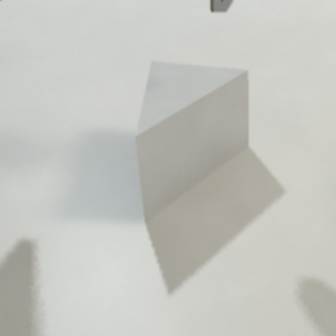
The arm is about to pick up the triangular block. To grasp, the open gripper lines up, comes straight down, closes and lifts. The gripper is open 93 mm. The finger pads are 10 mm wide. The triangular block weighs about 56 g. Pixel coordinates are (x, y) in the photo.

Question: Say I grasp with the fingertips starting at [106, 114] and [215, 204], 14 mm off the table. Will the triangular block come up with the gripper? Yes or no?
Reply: Yes
